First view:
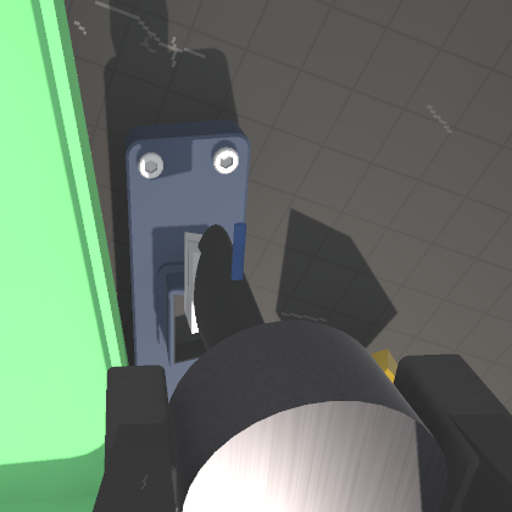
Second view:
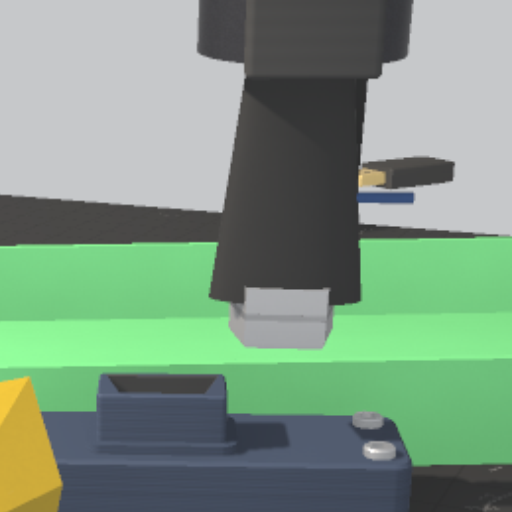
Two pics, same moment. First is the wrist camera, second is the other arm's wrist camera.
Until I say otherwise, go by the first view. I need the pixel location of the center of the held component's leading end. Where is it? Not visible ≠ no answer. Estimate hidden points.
[205, 269]
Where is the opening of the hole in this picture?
[196, 329]
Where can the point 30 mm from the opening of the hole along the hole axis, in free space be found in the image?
[213, 411]
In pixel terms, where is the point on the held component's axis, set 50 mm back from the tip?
[274, 427]
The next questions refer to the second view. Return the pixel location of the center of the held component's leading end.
[281, 340]
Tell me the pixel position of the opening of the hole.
[162, 383]
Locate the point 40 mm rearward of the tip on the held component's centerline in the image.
[297, 109]
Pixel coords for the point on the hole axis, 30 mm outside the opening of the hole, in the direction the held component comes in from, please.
[165, 217]
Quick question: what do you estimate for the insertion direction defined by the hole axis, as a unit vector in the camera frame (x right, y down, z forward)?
[0.01, 0.93, 0.36]
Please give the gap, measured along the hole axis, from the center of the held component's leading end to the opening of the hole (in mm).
8.5 mm
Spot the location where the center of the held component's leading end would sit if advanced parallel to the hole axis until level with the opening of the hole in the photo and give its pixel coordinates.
[279, 386]
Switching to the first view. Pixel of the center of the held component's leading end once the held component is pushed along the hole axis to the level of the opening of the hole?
[201, 251]
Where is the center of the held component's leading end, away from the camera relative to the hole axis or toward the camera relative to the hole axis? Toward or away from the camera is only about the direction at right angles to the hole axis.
toward
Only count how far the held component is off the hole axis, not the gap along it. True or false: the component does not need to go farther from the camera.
False
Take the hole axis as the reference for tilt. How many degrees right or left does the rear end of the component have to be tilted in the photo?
3° left.
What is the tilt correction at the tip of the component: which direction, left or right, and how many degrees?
Right, 3°
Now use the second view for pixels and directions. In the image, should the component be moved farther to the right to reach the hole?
No
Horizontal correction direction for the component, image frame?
left
